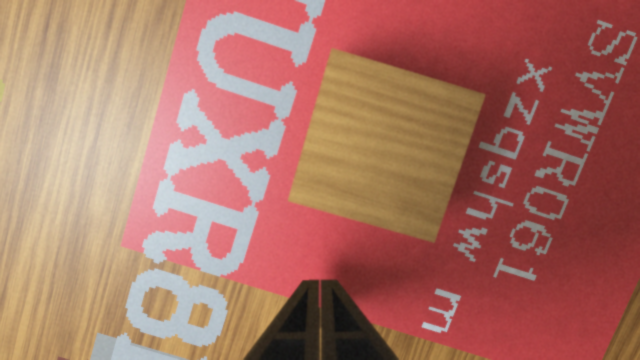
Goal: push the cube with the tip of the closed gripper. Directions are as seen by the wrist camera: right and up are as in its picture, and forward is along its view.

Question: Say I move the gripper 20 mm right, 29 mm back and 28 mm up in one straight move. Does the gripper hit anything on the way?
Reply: Yes

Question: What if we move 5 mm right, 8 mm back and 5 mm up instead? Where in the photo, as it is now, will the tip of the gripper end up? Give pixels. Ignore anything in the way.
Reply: (344, 293)

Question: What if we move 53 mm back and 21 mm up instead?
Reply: (320, 253)
